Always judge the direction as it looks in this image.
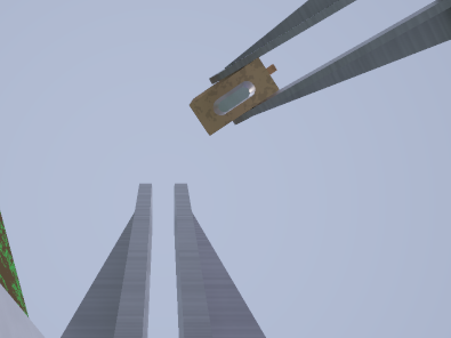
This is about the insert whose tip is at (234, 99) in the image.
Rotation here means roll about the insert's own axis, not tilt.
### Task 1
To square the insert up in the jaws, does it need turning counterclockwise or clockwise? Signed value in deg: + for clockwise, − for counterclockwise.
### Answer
+4

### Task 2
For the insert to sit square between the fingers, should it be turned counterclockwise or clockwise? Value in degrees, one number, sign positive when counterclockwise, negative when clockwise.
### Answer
-4
